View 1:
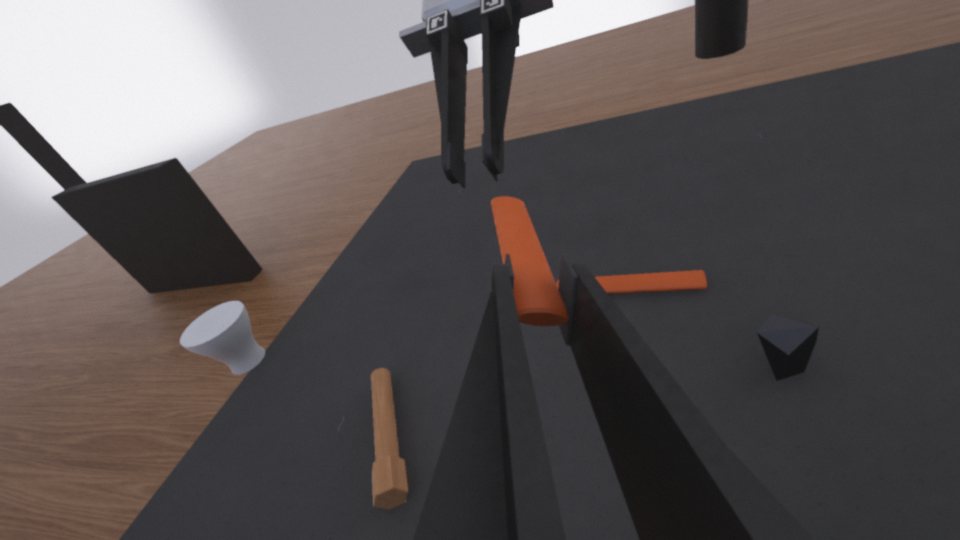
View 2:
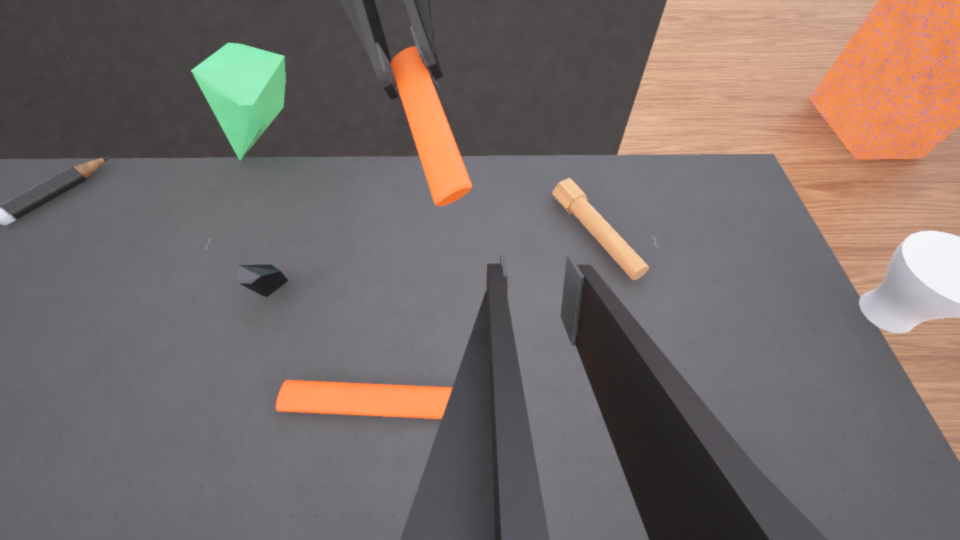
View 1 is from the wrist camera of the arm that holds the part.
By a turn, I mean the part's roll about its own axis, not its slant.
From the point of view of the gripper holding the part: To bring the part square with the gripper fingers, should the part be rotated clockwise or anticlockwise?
anticlockwise

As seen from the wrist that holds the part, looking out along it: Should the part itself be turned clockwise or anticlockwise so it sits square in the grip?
anticlockwise
